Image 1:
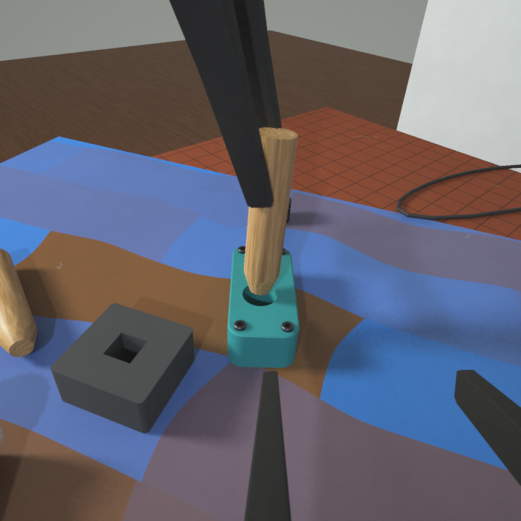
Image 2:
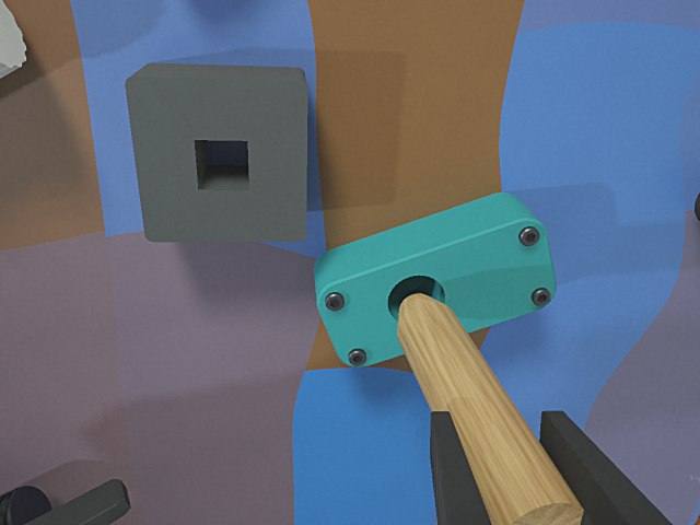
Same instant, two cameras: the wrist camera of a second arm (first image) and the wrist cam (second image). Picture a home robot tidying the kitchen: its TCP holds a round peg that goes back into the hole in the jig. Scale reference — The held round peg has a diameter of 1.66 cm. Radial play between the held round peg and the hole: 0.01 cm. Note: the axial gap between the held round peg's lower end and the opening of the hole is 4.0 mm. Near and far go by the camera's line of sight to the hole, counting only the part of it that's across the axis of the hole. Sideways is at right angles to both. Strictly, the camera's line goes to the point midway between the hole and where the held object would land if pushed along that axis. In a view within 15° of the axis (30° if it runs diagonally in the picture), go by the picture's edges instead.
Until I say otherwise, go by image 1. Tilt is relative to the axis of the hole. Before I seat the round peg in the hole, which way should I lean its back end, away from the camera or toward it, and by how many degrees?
Toward the camera, by 5 degrees.

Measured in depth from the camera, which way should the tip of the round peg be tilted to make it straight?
Away from the camera

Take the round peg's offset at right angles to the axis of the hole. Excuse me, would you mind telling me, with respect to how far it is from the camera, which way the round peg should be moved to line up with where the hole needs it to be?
Farther from the camera

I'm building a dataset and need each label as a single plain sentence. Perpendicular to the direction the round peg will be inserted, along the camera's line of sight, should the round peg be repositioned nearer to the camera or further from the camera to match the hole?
It should be repositioned further from the camera.

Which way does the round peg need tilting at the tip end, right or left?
Right
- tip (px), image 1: [259, 289]
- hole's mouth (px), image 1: [260, 294]
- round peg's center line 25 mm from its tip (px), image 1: [264, 243]
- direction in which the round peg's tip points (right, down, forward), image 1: [-0.08, 0.85, 0.52]
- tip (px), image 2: [415, 308]
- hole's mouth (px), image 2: [416, 300]
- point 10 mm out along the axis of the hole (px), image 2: [423, 320]
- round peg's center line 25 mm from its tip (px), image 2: [446, 363]
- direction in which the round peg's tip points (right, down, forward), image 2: [-0.20, -0.46, 0.86]
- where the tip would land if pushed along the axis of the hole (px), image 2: [413, 301]
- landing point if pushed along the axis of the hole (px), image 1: [259, 295]

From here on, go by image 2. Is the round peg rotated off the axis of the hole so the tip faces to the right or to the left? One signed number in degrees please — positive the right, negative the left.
-5

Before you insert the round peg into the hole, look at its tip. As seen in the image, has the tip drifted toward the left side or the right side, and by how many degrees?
The left side, 5 degrees

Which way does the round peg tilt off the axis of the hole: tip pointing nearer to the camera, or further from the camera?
nearer

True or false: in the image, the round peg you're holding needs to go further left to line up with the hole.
False

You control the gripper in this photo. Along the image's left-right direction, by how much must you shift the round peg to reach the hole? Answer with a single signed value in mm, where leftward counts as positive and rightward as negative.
-1 mm
